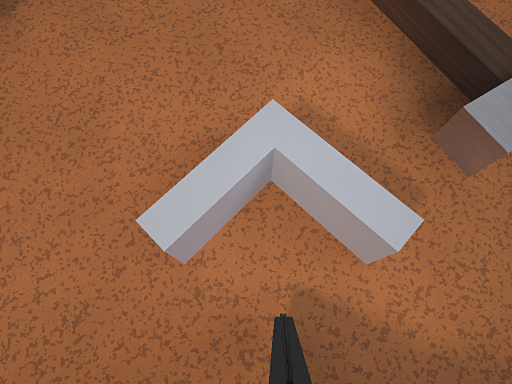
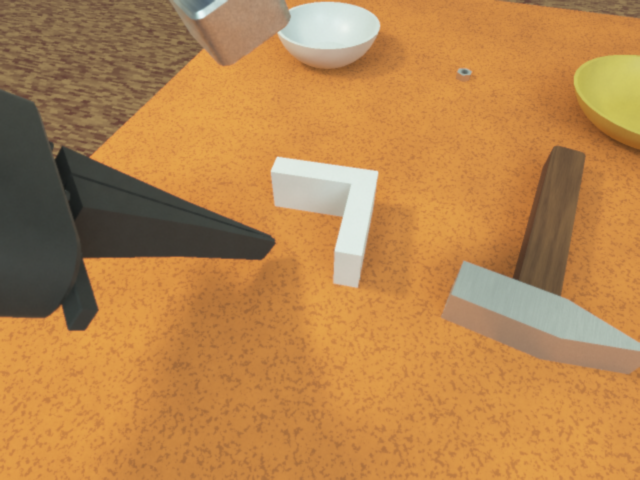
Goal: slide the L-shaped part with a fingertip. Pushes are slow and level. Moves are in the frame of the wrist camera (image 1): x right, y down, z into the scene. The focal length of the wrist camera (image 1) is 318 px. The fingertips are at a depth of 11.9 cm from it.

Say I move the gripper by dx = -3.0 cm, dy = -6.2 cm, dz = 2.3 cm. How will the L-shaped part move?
It slides, and turns clockwise by about 30° (seen from above).

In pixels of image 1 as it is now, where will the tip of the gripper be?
(209, 169)

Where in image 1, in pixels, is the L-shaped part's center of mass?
(275, 190)

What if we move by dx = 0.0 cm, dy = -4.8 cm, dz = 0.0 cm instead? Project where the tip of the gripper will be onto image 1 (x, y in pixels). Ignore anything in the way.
(281, 201)
